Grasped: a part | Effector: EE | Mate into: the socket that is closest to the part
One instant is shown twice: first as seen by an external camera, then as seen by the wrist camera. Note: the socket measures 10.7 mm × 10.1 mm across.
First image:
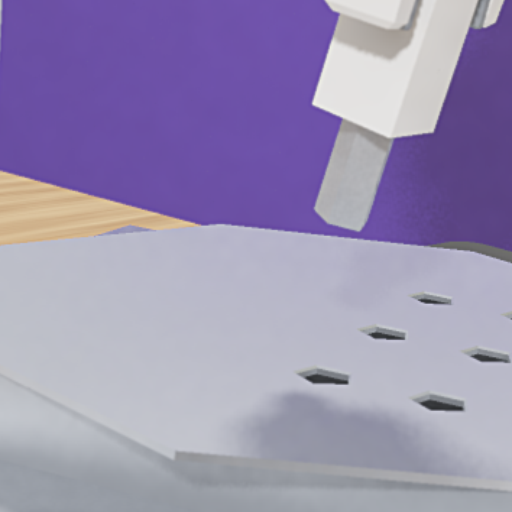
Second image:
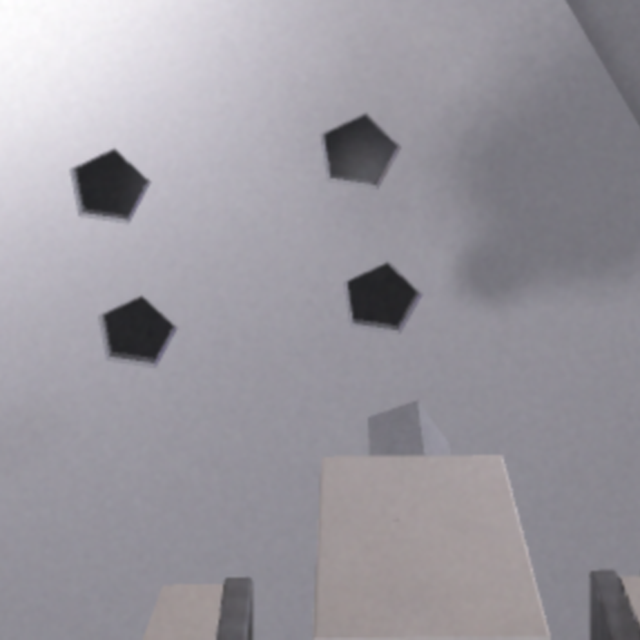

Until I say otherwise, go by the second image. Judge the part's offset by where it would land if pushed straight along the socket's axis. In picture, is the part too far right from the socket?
Yes

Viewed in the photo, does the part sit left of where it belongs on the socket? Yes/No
No

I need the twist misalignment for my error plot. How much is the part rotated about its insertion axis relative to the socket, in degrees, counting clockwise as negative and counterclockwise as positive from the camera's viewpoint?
-7.4°

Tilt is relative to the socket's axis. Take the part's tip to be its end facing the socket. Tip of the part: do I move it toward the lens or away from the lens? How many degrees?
Toward the lens, 11.6°

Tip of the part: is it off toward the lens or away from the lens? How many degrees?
Away from the lens, 11.6°

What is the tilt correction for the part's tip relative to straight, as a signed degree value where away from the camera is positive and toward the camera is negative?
-11.6°
